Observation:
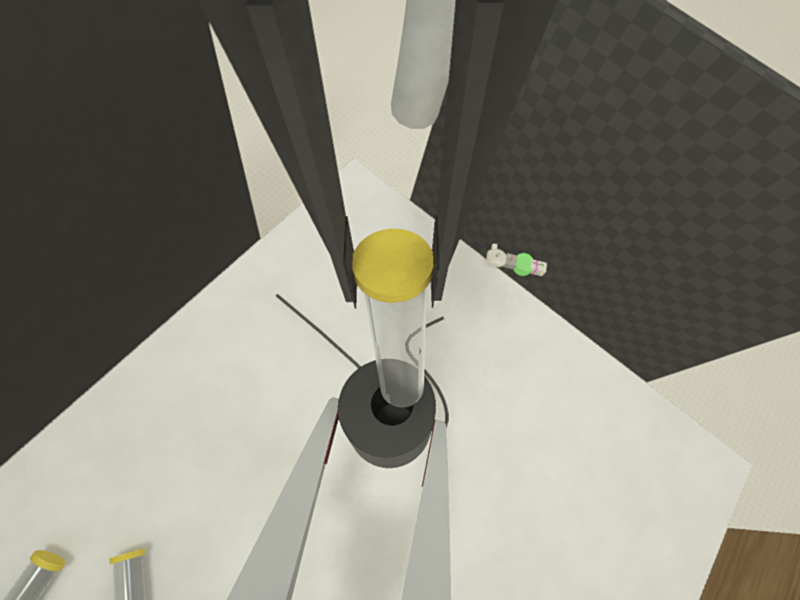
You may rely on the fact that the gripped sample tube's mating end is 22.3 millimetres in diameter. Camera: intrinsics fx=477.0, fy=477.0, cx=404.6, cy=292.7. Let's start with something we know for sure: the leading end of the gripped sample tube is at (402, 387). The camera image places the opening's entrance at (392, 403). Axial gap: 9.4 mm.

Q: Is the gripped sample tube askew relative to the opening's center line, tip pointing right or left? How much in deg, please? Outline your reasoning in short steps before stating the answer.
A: Tip at (402, 387)
50 mm back along its center line: (399, 343)
If it were straight, that would be at (401, 356)
The difference has a component of 2.5 px left
At about 2.32 px/mm, that's 2.5 / 2.32 = 1.1 mm
Its tail end leans asin(1.1 / 50) = 1° that way, so its tip points right
Answer: Right, 1°

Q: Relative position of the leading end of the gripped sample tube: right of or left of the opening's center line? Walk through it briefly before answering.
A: Tip at (402, 387), opening at (392, 403)
Gap along the axis ≈ 9.4 mm
Pushed straight in, it lands at (402, 391)
Its miss has a component of 10.2 px right
Scale that way ≈ 1.87 px/mm
Offset = 10.2 / 1.87 = 5.5 mm
Answer: Right

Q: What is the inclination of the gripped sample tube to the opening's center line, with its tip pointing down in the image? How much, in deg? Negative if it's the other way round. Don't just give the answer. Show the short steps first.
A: Tip at (402, 387)
50 mm back along its center line: (399, 343)
If it were straight, that would be at (401, 356)
The difference has a component of 12.7 px up in the image
At about 2.21 px/mm, that's 12.7 / 2.21 = 5.7 mm
Its tail end leans asin(5.7 / 50) = 7° that way, so its tip points down in the image
Answer: 7

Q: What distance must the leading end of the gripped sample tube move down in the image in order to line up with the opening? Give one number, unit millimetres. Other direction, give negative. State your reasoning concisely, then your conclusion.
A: Tip at (402, 387), opening at (392, 403)
Gap along the axis ≈ 9.4 mm
Pushed straight in, it lands at (402, 391)
Its miss has a component of 12.2 px up in the image
Scale that way ≈ 1.85 px/mm
Offset = 12.2 / 1.85 = 6.6 mm
Answer: 6.6

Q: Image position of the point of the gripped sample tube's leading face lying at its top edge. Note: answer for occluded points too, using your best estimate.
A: (402, 369)

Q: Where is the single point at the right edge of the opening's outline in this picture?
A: (413, 403)

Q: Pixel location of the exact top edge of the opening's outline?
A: (392, 382)

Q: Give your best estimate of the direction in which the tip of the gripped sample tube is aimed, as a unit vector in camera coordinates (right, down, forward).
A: [0.02, 0.54, 0.84]
